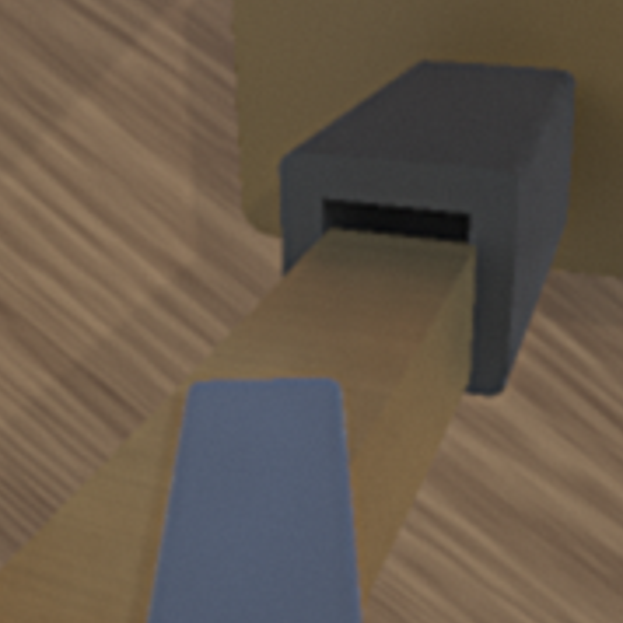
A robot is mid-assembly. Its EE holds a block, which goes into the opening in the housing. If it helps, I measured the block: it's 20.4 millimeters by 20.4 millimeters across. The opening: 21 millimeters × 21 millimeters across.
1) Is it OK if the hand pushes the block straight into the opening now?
Not yet. Move the block 1.8 mm to the left and 3.1 mm toward the top of the picture. Then push it straight in.
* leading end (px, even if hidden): (401, 303)
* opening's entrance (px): (393, 276)
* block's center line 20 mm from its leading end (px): (356, 372)
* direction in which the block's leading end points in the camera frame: [0.39, -0.36, 0.85]
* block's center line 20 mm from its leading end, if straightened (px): (356, 369)
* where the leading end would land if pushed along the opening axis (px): (404, 299)
